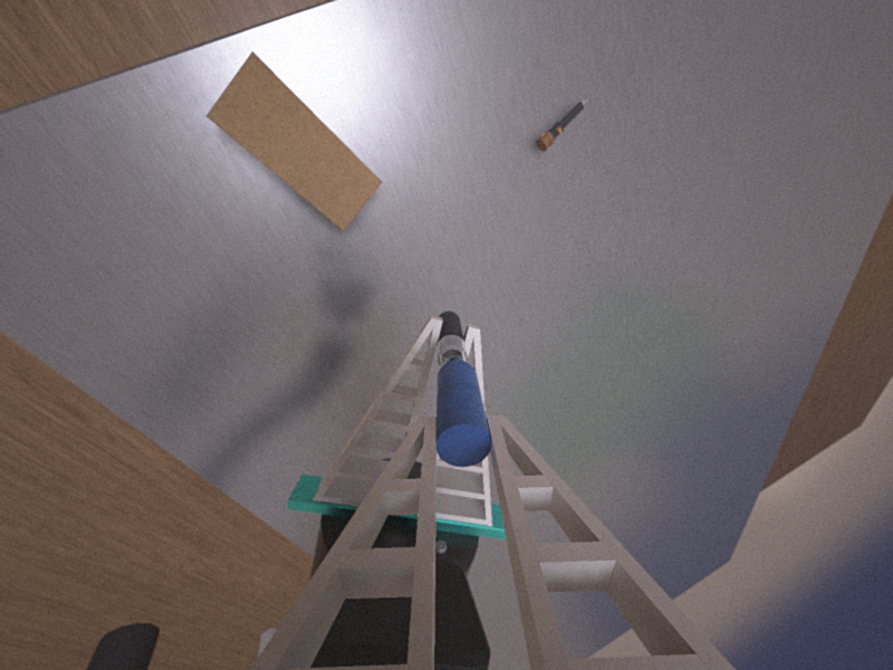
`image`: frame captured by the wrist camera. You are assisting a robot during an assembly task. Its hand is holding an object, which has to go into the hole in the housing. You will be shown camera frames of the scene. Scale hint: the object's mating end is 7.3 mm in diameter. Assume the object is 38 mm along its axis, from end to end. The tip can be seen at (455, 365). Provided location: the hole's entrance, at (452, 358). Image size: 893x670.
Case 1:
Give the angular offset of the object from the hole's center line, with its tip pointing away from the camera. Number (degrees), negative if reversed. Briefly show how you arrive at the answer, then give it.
If it were straight, the object would be seen about 30° from end-on
It's seen about 30° from end-on
Its rear end leans 30 - 30 = 0°
So: 0
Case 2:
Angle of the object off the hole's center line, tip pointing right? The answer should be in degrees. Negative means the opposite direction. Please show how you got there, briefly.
Tip at (455, 365)
30 mm back along its center line: (461, 424)
If it were straight, that would be at (463, 424)
The difference has a component of 1.5 px left
At about 3.92 px/mm, that's 1.5 / 3.92 = 0.4 mm
Its rear end leans asin(0.4 / 30) = 1° that way, so its tip points right
So: 1
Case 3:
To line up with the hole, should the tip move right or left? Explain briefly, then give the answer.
Tip at (455, 365), hole at (452, 358)
Gap along the axis ≈ 3.6 mm
Pushed straight in, it lands at (455, 360)
Its miss has a component of 2.5 px right
Scale that way ≈ 2.83 px/mm
Offset = 2.5 / 2.83 = 0.9 mm
So: left
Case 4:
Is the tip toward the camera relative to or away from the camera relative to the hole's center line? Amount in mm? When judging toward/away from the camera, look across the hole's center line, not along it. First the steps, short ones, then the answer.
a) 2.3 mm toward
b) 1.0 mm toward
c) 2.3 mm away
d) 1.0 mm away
Tip at (455, 365), hole at (452, 358)
Gap along the axis ≈ 3.6 mm
Pushed straight in, it lands at (455, 360)
Its miss has a component of 2.6 px away from the camera
Scale that way ≈ 2.49 px/mm
Offset = 2.6 / 2.49 = 1.0 mm
So: d
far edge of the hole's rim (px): (453, 367)
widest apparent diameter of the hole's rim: 21 px
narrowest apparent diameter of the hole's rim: 19 px
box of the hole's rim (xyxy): [441, 349, 463, 367]
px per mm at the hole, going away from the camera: 2.5
